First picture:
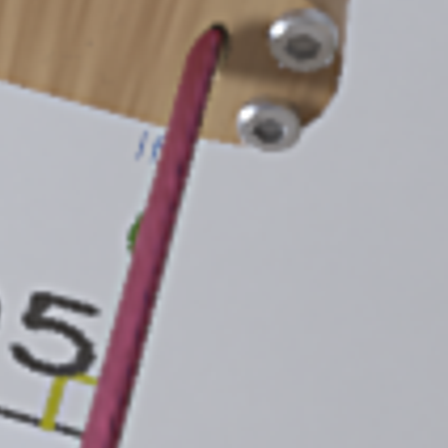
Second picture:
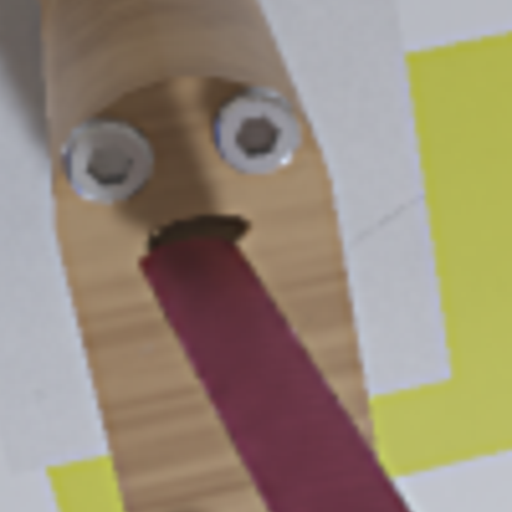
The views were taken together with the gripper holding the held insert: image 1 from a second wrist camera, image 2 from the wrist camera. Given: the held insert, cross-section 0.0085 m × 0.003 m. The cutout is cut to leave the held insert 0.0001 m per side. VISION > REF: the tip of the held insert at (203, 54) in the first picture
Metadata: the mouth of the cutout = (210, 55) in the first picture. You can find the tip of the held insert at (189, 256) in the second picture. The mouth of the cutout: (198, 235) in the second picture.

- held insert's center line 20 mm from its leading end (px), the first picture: (164, 200)
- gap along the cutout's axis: 2 mm

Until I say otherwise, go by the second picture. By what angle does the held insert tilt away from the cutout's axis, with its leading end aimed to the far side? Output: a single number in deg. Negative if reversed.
-1
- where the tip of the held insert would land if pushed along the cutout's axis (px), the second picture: (187, 247)

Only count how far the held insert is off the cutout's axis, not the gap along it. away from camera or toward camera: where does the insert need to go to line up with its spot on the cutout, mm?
toward camera, 1 mm

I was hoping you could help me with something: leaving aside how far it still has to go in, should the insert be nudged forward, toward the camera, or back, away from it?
forward
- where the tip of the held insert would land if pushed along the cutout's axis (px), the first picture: (205, 44)

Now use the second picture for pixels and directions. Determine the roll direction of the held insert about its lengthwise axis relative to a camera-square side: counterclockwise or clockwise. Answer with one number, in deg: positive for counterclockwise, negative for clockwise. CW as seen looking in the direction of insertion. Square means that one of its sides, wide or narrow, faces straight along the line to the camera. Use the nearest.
-24
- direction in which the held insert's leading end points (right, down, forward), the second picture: [-0.37, -0.41, 0.83]

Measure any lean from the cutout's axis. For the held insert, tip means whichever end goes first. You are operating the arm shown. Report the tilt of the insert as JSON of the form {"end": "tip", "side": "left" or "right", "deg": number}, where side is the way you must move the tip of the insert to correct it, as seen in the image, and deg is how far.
{"end": "tip", "side": "right", "deg": 8}

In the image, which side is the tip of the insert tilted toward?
Left
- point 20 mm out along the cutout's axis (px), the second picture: (223, 343)
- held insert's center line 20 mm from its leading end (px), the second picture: (253, 364)
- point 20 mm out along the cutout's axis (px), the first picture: (185, 180)
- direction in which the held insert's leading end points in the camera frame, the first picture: [0.26, -0.72, 0.64]

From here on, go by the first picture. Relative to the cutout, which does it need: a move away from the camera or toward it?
away

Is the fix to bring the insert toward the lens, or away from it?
Away from the lens, 1 mm.

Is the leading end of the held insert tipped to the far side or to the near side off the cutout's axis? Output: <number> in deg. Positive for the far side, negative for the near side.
-8
